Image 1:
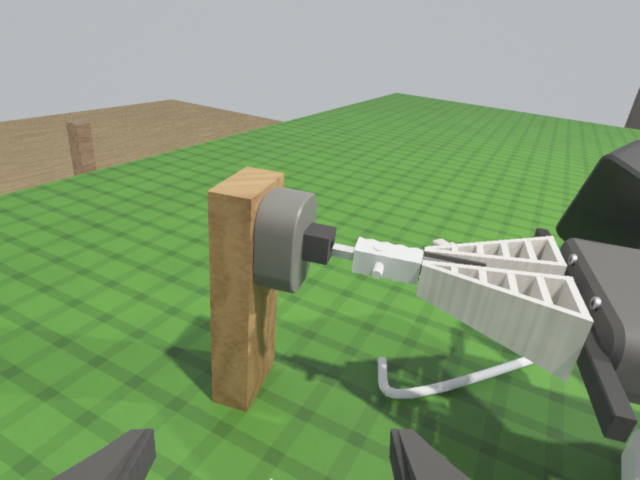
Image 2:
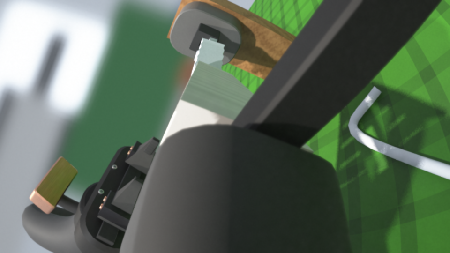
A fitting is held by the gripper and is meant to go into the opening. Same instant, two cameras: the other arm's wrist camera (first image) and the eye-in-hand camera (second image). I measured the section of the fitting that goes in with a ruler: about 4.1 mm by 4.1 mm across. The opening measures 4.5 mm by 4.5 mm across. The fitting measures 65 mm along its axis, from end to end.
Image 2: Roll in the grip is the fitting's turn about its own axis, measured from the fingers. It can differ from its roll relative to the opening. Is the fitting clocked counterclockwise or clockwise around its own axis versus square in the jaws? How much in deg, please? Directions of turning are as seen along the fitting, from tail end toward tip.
Hard to tell from this view: probably between 11 degrees clockwise and 25 degrees counterclockwise. A closer look or another angle would help.
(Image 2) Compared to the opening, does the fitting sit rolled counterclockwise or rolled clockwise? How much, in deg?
Hard to tell from this view: probably between 7 degrees clockwise and 29 degrees counterclockwise. A closer look or another angle would help.
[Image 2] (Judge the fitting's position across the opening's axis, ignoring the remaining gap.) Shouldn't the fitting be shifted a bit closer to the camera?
No
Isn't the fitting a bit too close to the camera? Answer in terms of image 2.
Yes
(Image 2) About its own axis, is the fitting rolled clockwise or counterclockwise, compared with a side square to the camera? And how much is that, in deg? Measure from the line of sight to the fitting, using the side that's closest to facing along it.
Unclear from this view: somewhere between 19 degrees clockwise and 17 degrees counterclockwise. I'd look again from closer, or from another side.
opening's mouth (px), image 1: (331, 245)
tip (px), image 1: (333, 249)
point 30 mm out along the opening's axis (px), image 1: (403, 260)
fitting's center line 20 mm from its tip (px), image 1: (379, 259)
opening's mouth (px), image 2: (203, 44)
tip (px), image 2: (212, 41)
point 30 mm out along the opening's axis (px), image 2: (195, 74)
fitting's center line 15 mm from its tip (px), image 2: (209, 54)
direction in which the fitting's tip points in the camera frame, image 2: [0.05, -0.72, 0.69]
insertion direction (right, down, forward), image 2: [0.05, -0.72, 0.69]
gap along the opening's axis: 0.2 mm
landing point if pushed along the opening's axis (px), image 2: (212, 41)
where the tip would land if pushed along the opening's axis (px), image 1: (332, 249)
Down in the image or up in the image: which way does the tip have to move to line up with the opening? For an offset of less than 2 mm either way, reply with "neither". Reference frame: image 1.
neither
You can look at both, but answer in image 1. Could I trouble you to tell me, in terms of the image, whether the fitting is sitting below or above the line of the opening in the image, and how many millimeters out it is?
Below, 1.5 mm
